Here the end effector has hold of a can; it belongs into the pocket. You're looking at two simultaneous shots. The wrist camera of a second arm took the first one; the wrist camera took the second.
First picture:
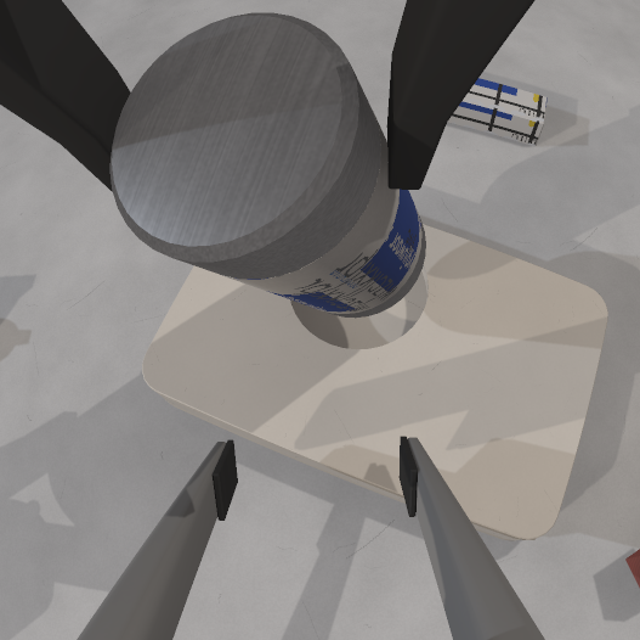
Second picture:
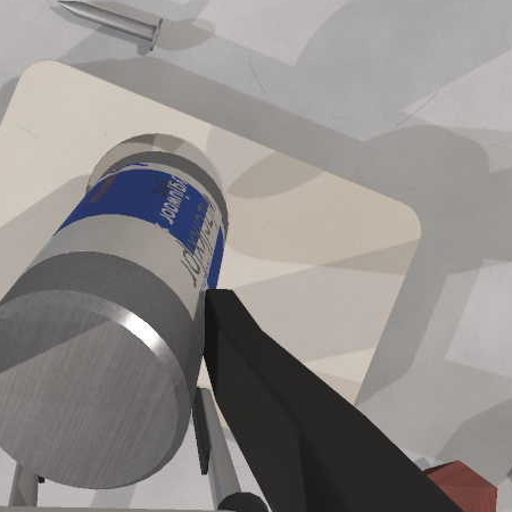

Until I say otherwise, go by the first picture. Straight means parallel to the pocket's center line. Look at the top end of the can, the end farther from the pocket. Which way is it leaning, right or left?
Left
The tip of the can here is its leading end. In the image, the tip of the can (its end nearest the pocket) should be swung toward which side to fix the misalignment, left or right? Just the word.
left
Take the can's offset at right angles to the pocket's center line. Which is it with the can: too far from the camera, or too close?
Too close to the camera, 2.7 mm.
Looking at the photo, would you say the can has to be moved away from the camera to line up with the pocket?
Yes
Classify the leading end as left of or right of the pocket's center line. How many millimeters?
Left, 0.6 mm
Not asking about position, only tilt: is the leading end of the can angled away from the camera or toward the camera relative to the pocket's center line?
Away
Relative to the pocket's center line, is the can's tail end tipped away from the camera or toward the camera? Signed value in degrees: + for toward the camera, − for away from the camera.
19
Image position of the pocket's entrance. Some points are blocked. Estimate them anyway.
[358, 284]
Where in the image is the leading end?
[356, 248]
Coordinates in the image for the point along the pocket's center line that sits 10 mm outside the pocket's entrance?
[358, 270]
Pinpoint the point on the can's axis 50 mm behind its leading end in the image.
[305, 200]
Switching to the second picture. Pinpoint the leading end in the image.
[158, 216]
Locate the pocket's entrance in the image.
[155, 204]
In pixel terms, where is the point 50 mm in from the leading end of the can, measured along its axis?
[123, 291]
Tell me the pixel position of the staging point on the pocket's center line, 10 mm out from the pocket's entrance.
[157, 205]
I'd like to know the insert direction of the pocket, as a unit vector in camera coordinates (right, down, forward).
[0.00, 0.01, 1.00]
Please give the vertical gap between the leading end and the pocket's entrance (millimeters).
28.7 mm
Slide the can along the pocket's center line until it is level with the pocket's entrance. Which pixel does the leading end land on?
[154, 211]
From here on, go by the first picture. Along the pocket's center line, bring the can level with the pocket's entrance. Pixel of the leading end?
[357, 290]
